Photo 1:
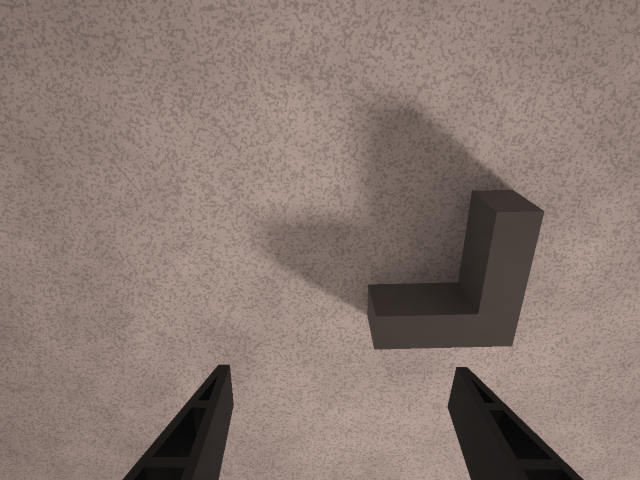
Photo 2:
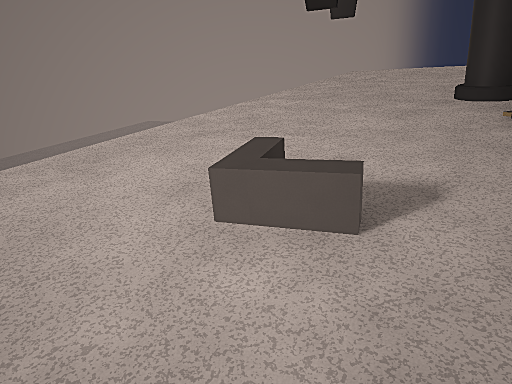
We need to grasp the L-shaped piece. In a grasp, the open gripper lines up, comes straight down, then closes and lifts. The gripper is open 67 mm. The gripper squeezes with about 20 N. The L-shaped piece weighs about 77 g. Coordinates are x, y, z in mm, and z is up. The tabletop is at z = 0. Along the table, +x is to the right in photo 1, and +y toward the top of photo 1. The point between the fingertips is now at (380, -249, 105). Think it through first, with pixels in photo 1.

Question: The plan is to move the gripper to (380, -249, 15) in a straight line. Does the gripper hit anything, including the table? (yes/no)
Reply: Path of the gripper's tip: (342, 386) to (331, 251)
Height above the table: 105 mm to 15 mm
Nothing is in the way.
Answer: no
